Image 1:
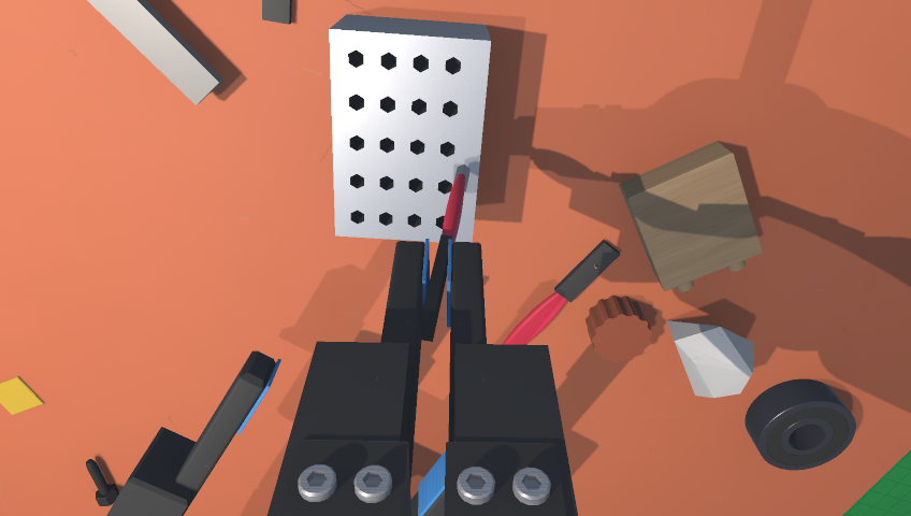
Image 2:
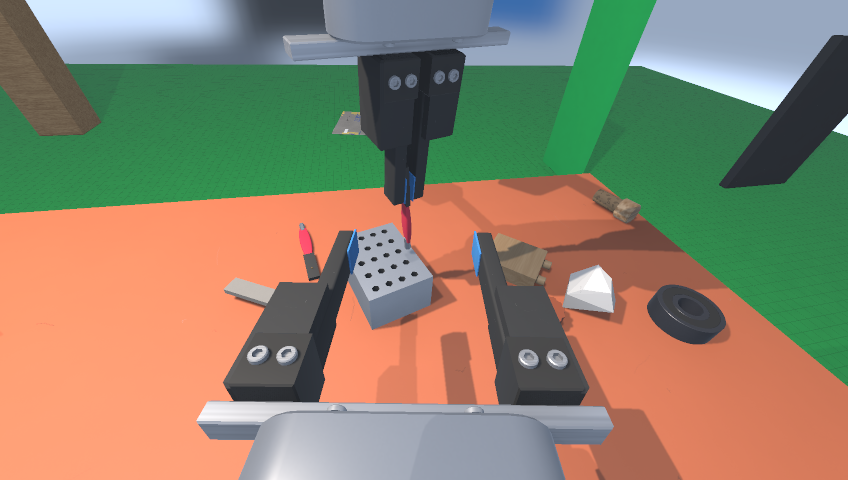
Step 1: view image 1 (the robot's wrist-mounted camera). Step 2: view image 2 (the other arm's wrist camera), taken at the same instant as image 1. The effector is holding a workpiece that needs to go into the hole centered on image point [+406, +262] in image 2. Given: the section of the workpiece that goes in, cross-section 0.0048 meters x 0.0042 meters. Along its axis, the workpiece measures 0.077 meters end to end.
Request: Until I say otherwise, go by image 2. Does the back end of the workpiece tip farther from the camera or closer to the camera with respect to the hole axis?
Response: closer

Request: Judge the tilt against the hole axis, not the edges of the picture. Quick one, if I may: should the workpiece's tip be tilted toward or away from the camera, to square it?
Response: Toward

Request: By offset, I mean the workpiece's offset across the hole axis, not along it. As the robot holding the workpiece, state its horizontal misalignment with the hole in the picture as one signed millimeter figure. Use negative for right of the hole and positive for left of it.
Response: -1 mm

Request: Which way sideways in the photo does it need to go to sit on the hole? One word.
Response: left

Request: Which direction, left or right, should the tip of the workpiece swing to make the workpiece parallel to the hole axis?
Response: left

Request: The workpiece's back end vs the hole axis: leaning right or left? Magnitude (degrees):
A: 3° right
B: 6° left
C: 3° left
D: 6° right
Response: C

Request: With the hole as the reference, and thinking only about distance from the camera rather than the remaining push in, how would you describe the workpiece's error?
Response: Further from the camera than the target

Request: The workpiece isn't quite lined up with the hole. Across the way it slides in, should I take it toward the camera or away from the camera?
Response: toward
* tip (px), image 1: (463, 170)
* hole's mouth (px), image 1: (445, 187)
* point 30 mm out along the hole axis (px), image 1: (443, 225)
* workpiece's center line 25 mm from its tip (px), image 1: (454, 209)
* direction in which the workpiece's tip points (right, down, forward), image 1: [0.11, -0.57, 0.81]
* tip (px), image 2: (407, 247)
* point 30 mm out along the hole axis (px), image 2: (406, 231)
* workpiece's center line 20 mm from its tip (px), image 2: (406, 229)
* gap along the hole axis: 6 mm
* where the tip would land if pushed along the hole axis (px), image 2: (407, 252)
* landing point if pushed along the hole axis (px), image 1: (463, 164)

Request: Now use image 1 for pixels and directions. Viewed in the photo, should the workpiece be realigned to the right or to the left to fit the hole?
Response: Left

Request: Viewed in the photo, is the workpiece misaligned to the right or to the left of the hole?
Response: Right
